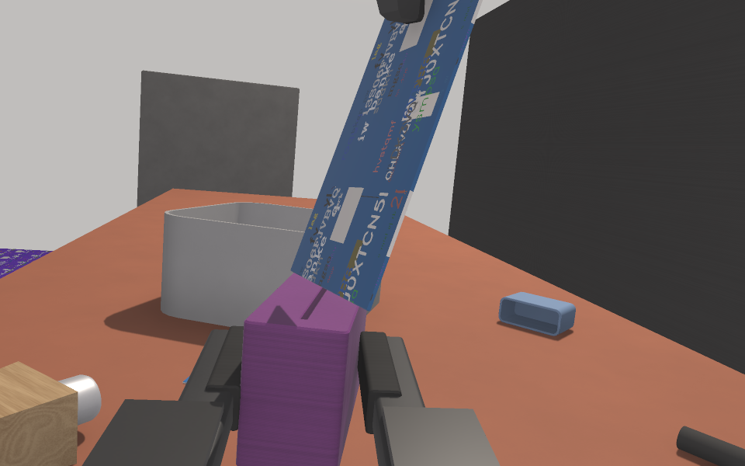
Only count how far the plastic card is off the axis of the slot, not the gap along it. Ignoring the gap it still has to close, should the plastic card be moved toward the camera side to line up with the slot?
No

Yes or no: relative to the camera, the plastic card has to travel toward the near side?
No

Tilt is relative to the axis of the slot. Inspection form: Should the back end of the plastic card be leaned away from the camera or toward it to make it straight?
The back end should be leaned 11° toward the camera.

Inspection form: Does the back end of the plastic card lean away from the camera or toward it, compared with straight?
The back end leans 11° away from the camera.

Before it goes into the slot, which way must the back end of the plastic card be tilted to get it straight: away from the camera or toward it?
The back end must be tilted 11° toward the camera.

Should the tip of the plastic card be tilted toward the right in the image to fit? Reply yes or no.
yes

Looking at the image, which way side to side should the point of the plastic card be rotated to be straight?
Right

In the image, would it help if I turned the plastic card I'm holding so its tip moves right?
Yes
